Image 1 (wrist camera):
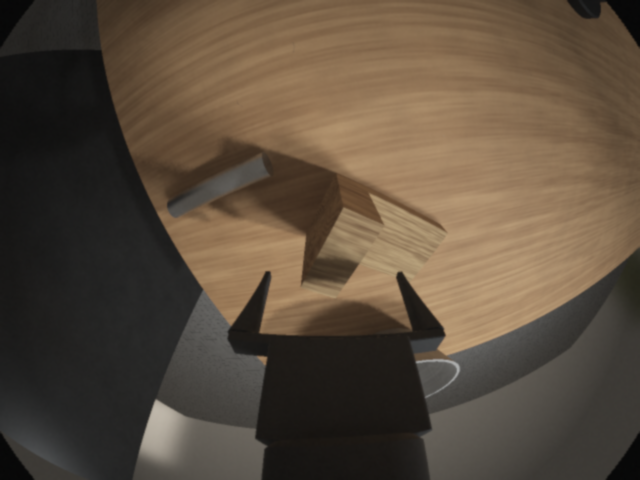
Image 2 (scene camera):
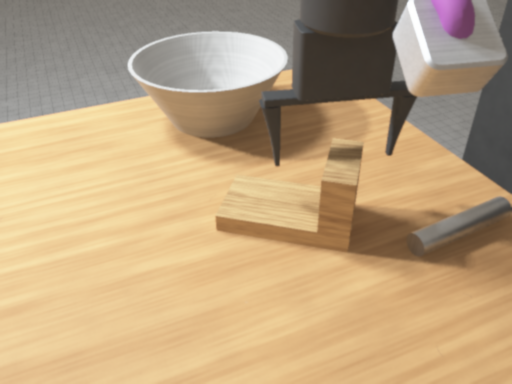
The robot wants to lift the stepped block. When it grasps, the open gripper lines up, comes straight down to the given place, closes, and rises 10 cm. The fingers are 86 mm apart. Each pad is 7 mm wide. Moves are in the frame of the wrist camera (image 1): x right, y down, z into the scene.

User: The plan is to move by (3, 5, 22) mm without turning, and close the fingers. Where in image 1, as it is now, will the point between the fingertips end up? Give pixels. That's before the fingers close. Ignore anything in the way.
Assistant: (337, 277)

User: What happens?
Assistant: The fingers miss it, and close on air.

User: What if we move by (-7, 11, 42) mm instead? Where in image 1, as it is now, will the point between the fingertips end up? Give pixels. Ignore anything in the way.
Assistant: (323, 280)

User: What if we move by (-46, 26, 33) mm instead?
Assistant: (277, 299)
